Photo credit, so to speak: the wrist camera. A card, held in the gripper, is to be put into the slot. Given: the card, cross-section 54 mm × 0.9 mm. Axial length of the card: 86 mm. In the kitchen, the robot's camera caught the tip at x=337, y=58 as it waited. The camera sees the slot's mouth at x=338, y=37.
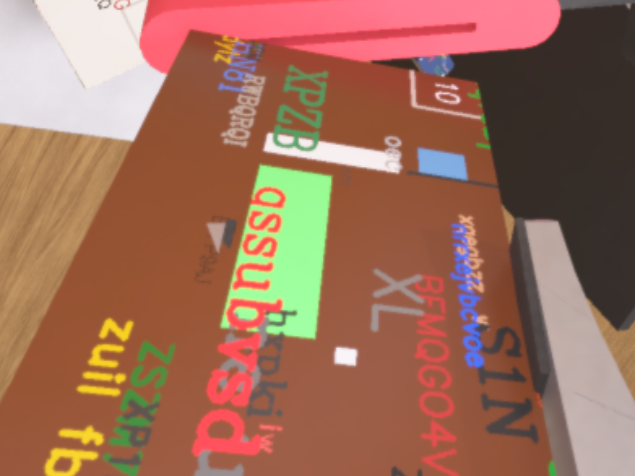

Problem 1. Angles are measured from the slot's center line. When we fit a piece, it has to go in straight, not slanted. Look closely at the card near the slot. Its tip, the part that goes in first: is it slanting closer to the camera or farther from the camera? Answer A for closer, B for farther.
B
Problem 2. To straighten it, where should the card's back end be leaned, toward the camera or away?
It should be leaned away from the camera.
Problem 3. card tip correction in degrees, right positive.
-10
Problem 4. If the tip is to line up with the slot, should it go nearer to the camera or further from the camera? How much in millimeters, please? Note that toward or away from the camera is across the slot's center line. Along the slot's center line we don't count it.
nearer, 1.3 mm
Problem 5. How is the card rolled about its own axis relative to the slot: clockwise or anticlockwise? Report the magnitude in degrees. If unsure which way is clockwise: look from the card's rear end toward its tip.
clockwise, 12°
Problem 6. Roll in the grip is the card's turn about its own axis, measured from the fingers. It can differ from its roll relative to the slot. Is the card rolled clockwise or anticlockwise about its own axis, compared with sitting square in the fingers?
clockwise
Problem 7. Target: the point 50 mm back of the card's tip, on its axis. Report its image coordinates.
x=313, y=258
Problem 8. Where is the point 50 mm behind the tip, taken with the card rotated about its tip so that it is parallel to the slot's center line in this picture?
x=386, y=258
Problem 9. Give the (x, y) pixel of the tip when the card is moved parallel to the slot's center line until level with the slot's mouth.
x=334, y=44
